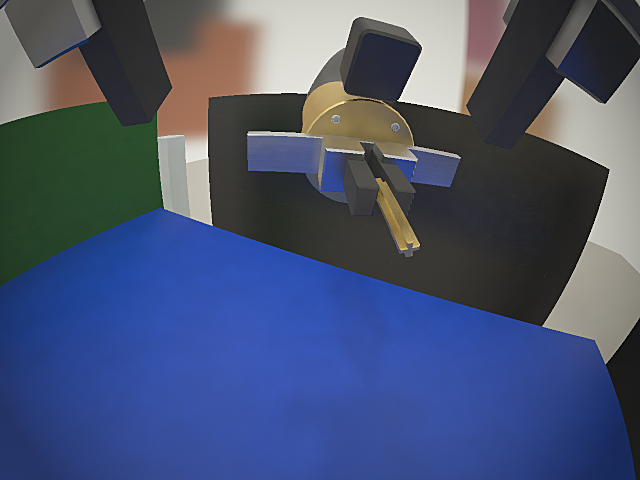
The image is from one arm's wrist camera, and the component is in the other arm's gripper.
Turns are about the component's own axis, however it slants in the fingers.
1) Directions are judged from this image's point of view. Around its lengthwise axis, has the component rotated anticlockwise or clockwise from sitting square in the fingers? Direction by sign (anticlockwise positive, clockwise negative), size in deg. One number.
17

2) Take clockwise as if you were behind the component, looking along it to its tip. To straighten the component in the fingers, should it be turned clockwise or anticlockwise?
Anticlockwise

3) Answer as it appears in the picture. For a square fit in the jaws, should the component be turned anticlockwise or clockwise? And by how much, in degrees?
Clockwise, 17 degrees

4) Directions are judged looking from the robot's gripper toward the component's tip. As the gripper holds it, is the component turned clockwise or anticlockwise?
Clockwise
